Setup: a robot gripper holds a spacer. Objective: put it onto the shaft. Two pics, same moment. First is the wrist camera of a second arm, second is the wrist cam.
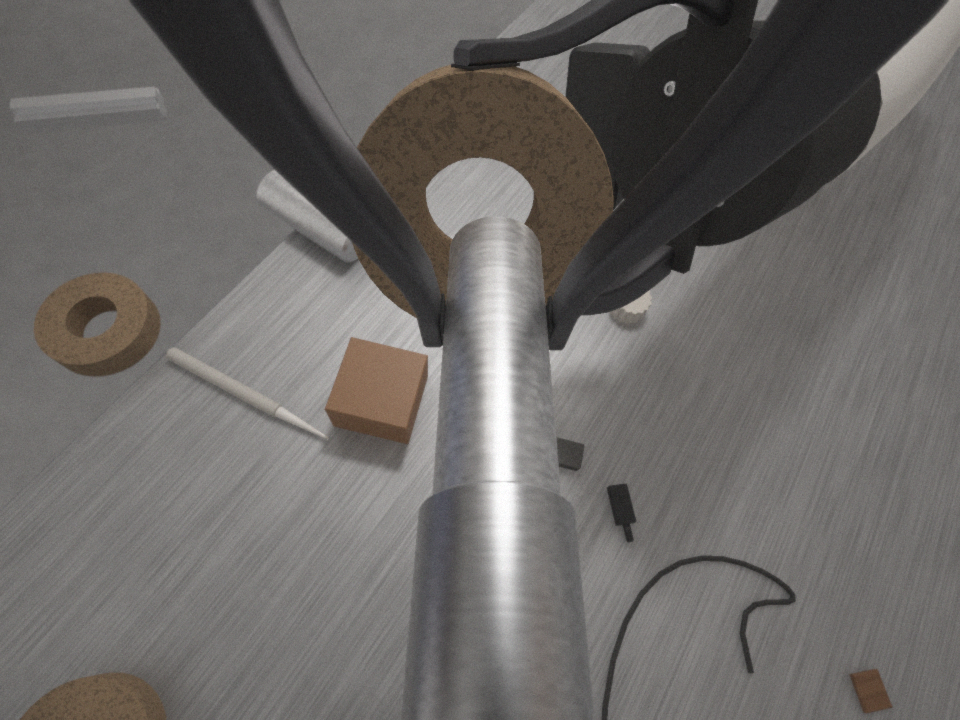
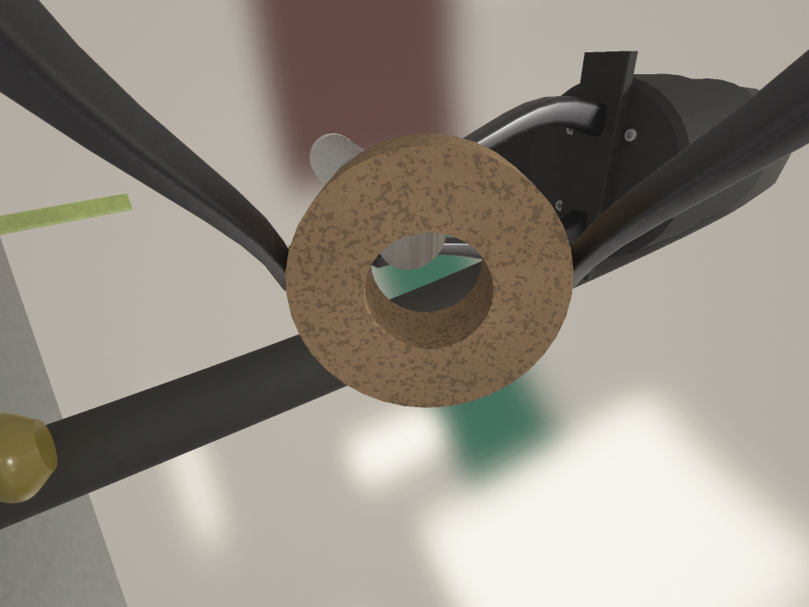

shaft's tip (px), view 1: (495, 253)
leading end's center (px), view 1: (479, 220)
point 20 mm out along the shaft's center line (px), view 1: (494, 199)
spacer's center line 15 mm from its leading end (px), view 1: (479, 200)
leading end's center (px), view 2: (426, 262)
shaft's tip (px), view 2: (412, 235)
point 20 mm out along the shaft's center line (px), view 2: (438, 260)
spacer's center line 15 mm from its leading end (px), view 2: (427, 287)
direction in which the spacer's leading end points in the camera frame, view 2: [0.02, -0.45, 0.89]
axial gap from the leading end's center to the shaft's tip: 11.6 mm
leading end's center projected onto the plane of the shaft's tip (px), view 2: (412, 248)
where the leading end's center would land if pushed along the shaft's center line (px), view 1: (478, 253)
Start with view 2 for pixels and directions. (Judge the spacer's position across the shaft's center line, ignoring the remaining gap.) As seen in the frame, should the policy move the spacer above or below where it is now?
Above
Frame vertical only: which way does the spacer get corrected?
Toward the top
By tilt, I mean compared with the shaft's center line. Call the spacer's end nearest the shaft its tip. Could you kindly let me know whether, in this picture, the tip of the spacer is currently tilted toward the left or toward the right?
The tip is tilted toward the right.
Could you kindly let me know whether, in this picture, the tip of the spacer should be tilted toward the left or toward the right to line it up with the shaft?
The tip should be tilted toward the left.
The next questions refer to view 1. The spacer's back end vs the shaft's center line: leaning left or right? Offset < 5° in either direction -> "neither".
neither
